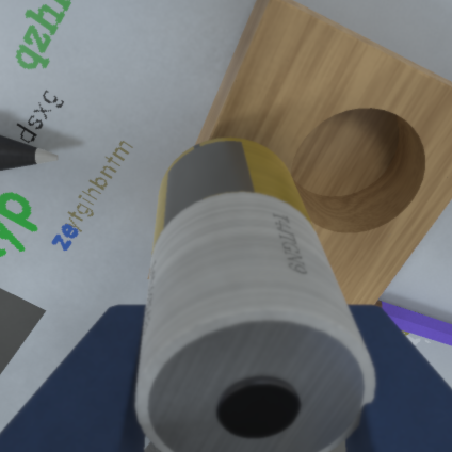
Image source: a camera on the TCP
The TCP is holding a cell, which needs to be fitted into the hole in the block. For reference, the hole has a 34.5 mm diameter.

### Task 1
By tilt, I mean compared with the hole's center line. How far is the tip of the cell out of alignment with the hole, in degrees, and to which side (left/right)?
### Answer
3 degrees, left
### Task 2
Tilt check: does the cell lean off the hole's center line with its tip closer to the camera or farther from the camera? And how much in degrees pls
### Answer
1 deg closer
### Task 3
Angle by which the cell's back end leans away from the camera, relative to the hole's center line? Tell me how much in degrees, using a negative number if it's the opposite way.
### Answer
1
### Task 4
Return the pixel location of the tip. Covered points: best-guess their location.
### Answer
(227, 202)
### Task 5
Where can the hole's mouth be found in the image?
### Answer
(357, 174)
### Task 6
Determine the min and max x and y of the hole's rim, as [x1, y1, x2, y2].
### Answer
[290, 107, 425, 233]
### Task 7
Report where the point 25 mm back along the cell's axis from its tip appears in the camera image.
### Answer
(236, 259)
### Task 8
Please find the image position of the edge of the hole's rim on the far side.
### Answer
(369, 230)
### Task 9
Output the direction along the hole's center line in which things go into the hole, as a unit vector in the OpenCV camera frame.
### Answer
[-0.04, -0.52, 0.86]
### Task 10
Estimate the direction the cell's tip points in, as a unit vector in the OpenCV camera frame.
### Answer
[-0.10, -0.51, 0.85]
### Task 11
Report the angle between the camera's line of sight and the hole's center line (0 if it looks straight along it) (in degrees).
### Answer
28
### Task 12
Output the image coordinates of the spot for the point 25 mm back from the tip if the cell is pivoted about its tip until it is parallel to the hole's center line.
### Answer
(228, 259)
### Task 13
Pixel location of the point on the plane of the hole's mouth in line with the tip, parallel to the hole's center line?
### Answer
(227, 187)
